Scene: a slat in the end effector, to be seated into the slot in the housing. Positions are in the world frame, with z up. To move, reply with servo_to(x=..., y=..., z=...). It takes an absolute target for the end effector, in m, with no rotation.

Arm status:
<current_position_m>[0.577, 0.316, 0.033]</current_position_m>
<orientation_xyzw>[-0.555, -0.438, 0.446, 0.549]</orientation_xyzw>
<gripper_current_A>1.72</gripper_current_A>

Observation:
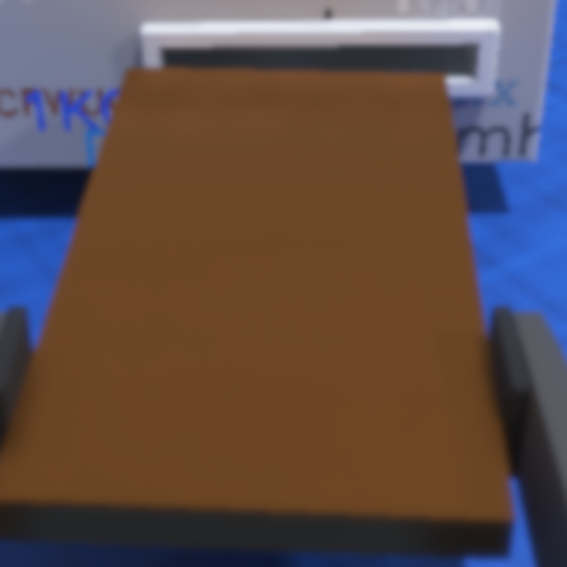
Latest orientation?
[-0.555, -0.438, 0.446, 0.549]
